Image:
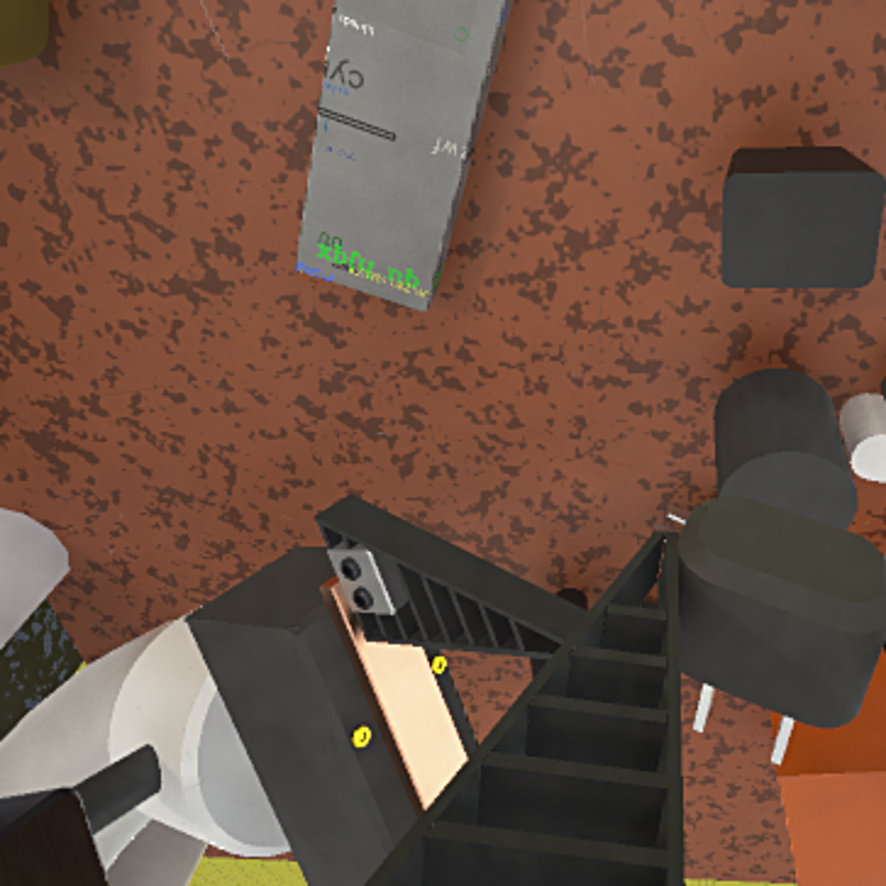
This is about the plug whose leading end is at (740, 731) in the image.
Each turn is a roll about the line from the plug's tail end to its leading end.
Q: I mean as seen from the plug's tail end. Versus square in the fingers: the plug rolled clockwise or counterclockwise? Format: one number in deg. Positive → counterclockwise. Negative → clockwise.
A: -18
